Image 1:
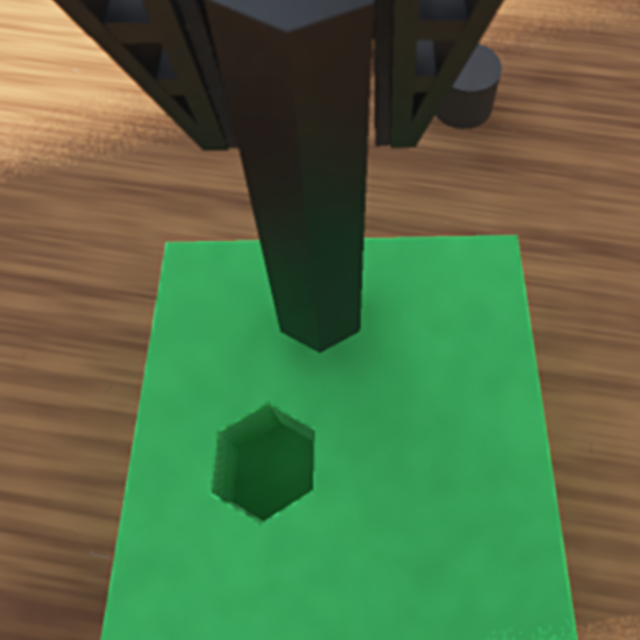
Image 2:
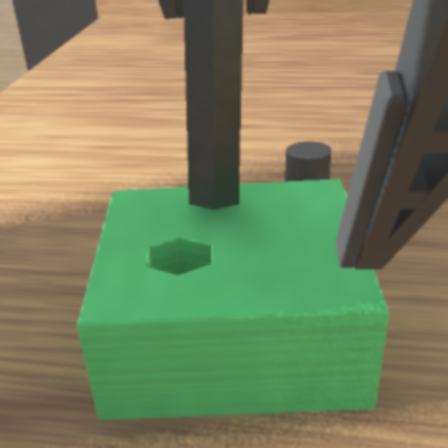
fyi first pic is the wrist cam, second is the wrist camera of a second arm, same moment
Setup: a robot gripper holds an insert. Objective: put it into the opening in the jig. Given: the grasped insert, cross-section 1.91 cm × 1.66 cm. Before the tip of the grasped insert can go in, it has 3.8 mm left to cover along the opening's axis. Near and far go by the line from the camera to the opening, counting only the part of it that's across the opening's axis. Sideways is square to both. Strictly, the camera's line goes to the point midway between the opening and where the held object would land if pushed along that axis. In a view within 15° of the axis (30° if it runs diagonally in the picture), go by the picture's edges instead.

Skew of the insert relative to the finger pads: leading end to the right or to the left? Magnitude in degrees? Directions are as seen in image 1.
Left, 3°
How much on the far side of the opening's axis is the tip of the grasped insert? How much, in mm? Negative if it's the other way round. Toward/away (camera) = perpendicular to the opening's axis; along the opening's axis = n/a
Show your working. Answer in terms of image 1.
Image 1: leading end at [321, 310], opening at [264, 460]
Image 2: leading end at [213, 199], opening at [179, 255]
Let g be the gap along the axis, d the offset away from image 1's camera, and s the offset to the right in image 1
s ≈ 22.7 mm
In image 1 it looks 11.5 mm out along the axis: 0.23 g + 0.9 d - 0.38 s = 11.5
In image 2 it looks 17.3 mm out along the axis: 0.87 g + 0.46 d + 0.18 s = 17.3
Solving: g = 3.9 mm, d = 21.4 mm
=> +21.4
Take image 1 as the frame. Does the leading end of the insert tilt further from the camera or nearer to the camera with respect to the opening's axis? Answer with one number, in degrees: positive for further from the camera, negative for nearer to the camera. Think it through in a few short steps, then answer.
Leading end at [321, 310]
50 mm back along its center line: [308, 154]
If it were straight, that would be at [289, 175]
The difference has a component of 13.2 px further from the camera
At about 5.95 px/mm, that's 13.2 / 5.95 = 2.2 mm
Its back end leans asin(2.2 / 50) = 3° that way, so its leading end points nearer to the camera
=> -3
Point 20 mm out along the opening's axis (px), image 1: [243, 441]
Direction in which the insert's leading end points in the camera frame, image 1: [-0.06, 0.53, 0.84]
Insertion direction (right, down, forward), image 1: [-0.02, 0.47, 0.88]
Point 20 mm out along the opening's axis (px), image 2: [173, 192]
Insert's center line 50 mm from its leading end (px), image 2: [213, 30]
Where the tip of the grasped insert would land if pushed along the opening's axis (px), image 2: [214, 209]
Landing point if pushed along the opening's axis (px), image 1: [322, 317]
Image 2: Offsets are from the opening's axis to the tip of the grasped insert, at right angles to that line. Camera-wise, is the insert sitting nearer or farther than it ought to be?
farther
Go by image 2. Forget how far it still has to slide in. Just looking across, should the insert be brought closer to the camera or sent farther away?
closer
